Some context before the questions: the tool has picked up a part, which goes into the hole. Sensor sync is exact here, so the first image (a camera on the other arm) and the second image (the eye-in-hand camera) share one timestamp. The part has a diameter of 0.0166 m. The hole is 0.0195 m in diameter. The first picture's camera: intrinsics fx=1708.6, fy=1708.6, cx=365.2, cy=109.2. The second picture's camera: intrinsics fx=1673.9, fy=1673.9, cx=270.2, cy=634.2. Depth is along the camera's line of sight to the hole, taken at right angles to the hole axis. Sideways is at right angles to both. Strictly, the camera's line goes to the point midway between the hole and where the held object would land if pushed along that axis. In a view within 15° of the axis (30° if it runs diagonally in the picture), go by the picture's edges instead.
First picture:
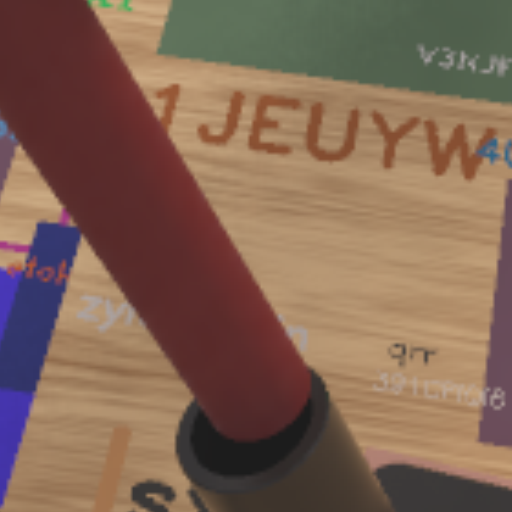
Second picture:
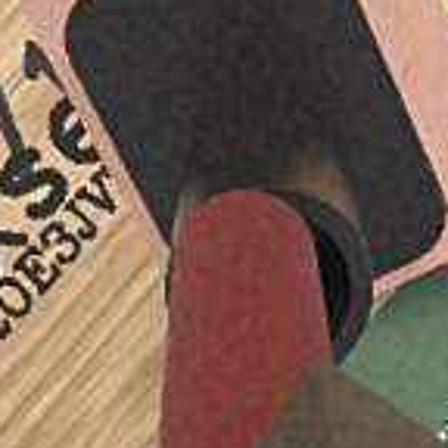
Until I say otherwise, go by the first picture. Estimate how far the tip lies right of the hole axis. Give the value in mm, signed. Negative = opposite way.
3.2
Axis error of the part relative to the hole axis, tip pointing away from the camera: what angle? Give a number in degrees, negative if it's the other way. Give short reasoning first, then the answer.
If it were straight, the part would be seen about 43° from end-on
It's seen about 42° from end-on
Its rear end leans 43 - 42 = 1° towards the camera, so its tip points away from the camera
So: 1
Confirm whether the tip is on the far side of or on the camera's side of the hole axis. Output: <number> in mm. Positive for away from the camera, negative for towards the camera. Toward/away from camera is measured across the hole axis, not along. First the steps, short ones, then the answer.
The first picture: tip at (259, 394), hole at (251, 421)
The second picture: tip at (244, 261), hole at (269, 291)
Let g be the gap along the axis, d the offset away from the first picture's camera, and s the offset to the right in the first picture
s ≈ 3.2 mm
In the first picture it looks 2.9 mm out along the axis: 0.68 g + 0.73 d - 0.01 s = 2.9
In the second picture it looks -2.8 mm across the axis (right is positive): -0.98 d + 0.19 s = -2.8
Solving: g = 0.6 mm, d = 3.5 mm
So: 3.5
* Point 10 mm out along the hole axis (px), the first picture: (226, 381)
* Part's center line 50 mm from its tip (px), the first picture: (121, 180)
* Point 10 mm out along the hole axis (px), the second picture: (269, 317)
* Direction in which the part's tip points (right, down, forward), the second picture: [-0.02, -0.50, 0.87]
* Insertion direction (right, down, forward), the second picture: [0.00, -0.47, 0.88]
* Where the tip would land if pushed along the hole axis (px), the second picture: (244, 259)
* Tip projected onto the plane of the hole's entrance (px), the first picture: (260, 395)
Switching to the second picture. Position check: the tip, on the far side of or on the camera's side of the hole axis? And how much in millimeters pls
Camera's side, 3.8 mm
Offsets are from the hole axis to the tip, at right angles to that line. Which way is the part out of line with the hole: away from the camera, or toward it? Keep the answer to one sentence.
It is out of line toward the camera.
